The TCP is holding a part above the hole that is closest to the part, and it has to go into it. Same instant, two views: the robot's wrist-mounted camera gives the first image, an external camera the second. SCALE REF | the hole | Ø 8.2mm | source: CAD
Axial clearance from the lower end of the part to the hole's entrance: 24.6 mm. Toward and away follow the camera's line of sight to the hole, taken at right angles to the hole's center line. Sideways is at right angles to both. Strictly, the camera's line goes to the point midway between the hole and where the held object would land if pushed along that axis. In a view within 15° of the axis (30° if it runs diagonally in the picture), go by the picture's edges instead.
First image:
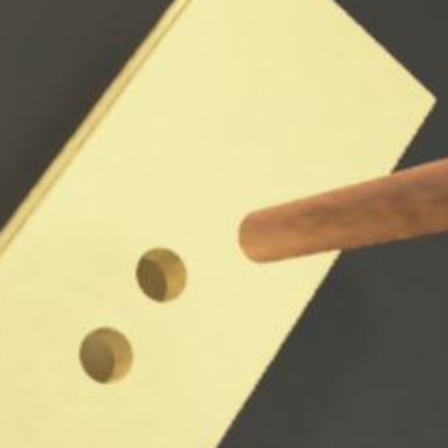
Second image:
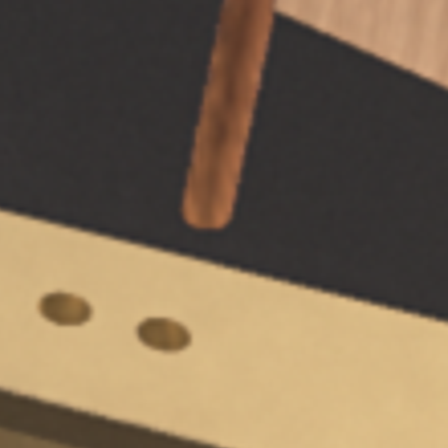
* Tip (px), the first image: (260, 237)
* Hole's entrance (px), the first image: (161, 274)
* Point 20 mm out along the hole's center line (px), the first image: (223, 245)
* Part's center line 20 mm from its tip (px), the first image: (364, 213)
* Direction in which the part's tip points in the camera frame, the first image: [-0.43, -0.01, 0.90]
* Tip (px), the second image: (206, 212)
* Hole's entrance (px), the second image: (163, 334)
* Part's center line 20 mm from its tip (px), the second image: (228, 106)
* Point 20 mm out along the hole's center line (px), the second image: (189, 226)
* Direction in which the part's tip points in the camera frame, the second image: [0.02, 0.68, 0.74]
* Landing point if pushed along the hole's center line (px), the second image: (173, 346)
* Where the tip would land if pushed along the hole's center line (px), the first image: (179, 274)
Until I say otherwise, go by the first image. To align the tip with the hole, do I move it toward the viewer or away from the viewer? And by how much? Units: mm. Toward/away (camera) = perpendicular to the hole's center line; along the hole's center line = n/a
2.7 mm toward
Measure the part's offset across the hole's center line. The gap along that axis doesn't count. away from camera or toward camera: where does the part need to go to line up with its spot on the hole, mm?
toward camera, 2.7 mm
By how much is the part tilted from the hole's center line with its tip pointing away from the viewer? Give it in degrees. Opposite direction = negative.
-2
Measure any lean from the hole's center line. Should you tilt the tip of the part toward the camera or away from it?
away
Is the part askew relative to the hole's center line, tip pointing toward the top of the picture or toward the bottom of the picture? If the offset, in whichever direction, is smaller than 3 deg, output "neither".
Up
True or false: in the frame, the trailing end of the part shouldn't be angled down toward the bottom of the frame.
True
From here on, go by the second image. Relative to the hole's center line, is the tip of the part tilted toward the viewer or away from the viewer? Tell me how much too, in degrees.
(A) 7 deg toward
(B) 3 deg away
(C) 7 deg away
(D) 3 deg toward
C
